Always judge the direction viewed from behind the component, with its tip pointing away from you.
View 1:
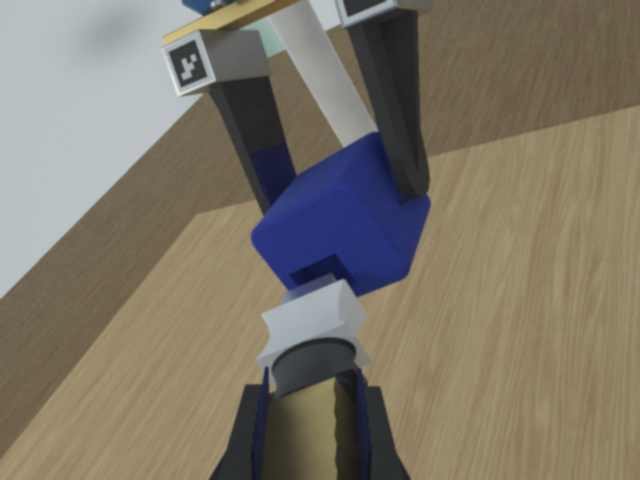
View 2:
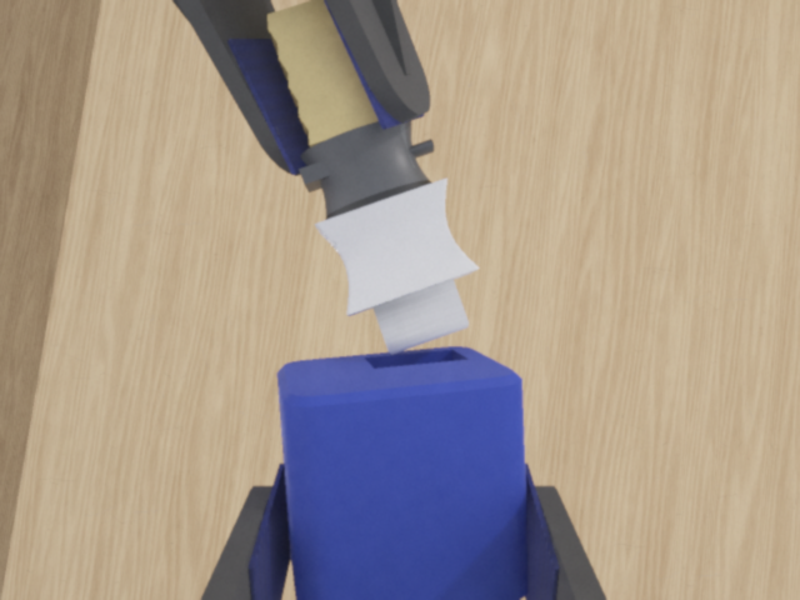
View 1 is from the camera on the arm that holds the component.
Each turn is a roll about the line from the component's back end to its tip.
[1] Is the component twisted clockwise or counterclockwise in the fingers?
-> Counterclockwise
